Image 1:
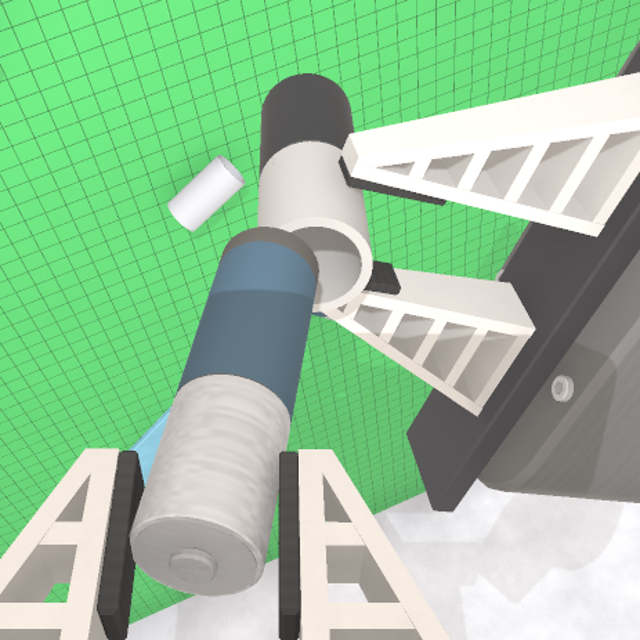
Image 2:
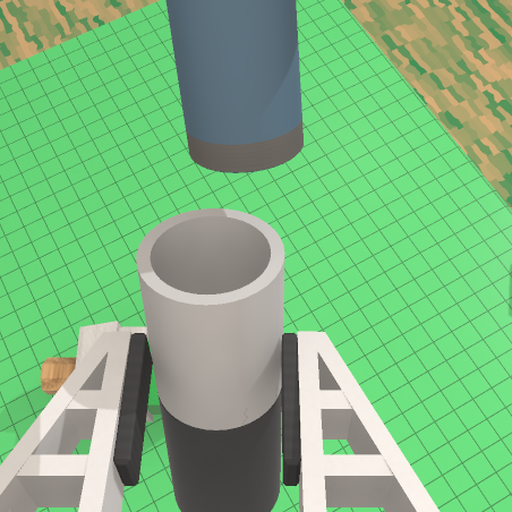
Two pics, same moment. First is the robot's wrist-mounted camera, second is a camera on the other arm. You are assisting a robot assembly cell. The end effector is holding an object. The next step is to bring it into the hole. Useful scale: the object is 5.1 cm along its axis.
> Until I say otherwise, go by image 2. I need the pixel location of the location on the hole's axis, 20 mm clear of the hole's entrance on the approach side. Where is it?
[200, 110]
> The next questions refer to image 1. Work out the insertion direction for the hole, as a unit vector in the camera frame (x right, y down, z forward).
[0.00, -0.64, 0.77]
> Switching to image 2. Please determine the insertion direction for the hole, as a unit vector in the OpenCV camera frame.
[0.00, 0.74, 0.67]
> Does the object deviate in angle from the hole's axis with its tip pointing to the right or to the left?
right
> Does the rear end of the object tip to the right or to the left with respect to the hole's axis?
left
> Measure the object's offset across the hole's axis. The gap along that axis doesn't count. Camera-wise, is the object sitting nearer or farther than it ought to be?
farther
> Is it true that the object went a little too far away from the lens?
Yes
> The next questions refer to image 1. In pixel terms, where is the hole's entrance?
[314, 266]
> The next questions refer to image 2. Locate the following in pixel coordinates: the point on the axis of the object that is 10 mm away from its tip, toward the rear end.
[238, 70]
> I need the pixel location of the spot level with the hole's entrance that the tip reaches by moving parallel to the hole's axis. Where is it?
[248, 210]
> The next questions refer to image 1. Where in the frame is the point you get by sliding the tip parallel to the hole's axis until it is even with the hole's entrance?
[270, 229]
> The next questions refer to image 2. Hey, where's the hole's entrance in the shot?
[210, 252]
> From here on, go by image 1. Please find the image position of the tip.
[270, 266]
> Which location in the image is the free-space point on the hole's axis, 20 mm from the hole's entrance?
[318, 349]
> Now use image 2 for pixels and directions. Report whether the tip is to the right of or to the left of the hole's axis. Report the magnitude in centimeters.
0.51 cm right
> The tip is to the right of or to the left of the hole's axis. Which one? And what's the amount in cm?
0.51 cm right
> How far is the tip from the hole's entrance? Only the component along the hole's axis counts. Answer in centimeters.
0.97 cm
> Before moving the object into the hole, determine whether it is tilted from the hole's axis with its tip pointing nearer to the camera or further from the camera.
nearer
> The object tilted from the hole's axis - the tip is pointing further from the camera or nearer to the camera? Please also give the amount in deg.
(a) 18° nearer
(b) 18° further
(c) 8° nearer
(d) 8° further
c
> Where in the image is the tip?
[246, 149]
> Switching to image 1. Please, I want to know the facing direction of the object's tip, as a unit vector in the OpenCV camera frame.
[0.15, -0.66, 0.74]
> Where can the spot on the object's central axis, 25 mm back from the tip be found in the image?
[239, 387]
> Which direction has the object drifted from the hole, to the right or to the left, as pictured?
It has drifted to the left.
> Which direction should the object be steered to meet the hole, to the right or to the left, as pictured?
It should be steered to the right.
